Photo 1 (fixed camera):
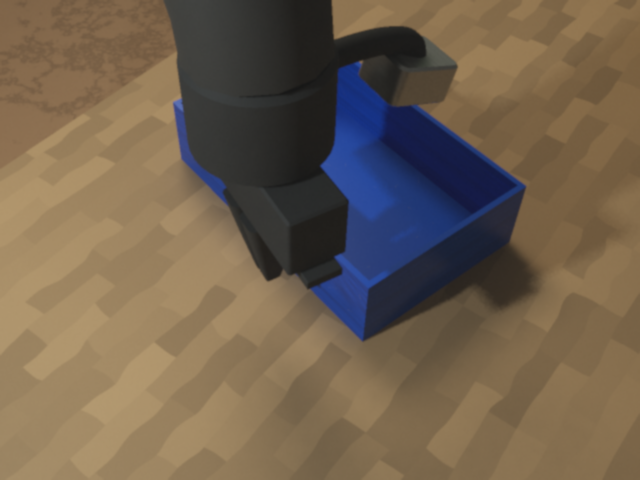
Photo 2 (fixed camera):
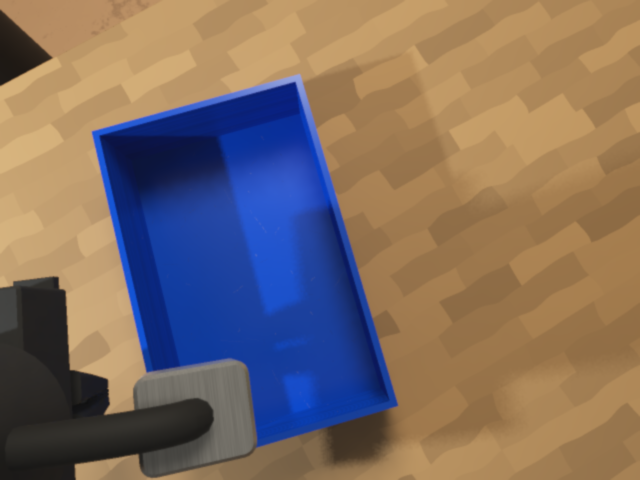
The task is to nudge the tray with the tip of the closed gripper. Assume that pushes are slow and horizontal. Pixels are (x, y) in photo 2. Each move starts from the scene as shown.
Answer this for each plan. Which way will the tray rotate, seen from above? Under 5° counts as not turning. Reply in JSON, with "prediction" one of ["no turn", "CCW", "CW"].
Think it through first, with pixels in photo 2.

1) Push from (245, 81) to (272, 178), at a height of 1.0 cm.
Center of mass: (247, 267)
Looking along the push, its line passes 3.2 cm left of the center of mass.
Pushing on the left turns it clockwise.
Answer: {"prediction": "CW"}

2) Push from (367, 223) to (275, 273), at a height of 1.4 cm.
Center of mass: (247, 267)
Looking along the push, its line passes 1.2 cm left of the center of mass.
Pushing on the left turns it clockwise.
Answer: {"prediction": "CW"}

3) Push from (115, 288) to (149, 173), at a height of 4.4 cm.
Center of mass: (247, 267)
Looking along the push, its line passes 7.3 cm left of the center of mass.
Pushing on the left turns it clockwise.
Answer: {"prediction": "CW"}

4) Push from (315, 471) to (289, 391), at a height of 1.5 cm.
Center of mass: (247, 267)
The line of the push goes through the center of mass.
That leaves almost no lever to turn it.
Answer: {"prediction": "no turn"}

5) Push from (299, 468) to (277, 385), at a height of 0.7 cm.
Center of mass: (247, 267)
Looking along the push, its line passes 0.2 cm left of the center of mass.
That leaves almost no lever to turn it.
Answer: {"prediction": "no turn"}

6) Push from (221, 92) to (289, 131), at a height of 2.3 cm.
Center of mass: (247, 267)
Looking along the push, its line passes 9.6 cm left of the center of mass.
Pushing on the left turns it clockwise.
Answer: {"prediction": "CW"}

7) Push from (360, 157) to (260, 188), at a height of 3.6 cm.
Center of mass: (247, 267)
Looking along the push, its line passes 4.5 cm right of the center of mass.
Pushing on the right turns it counterclockwise.
Answer: {"prediction": "CCW"}

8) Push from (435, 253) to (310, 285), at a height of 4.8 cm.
Center of mass: (247, 267)
Looking along the push, its line passes 2.3 cm left of the center of mass.
Pushing on the left turns it clockwise.
Answer: {"prediction": "CW"}
